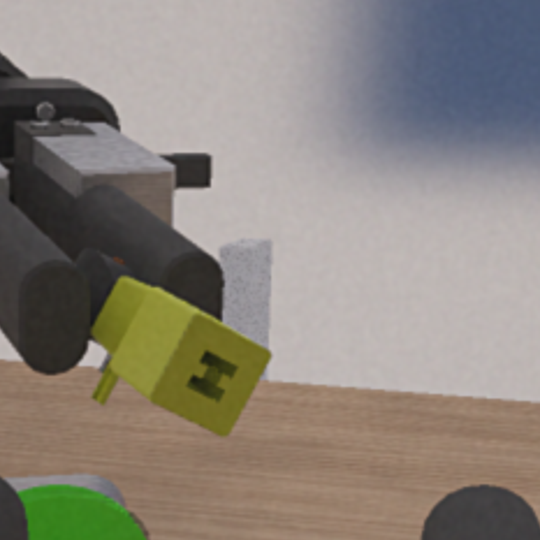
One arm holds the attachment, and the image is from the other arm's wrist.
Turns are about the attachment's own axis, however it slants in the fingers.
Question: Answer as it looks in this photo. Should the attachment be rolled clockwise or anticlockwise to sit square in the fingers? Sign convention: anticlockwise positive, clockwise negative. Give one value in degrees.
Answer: 31
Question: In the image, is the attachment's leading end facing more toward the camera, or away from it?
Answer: Toward
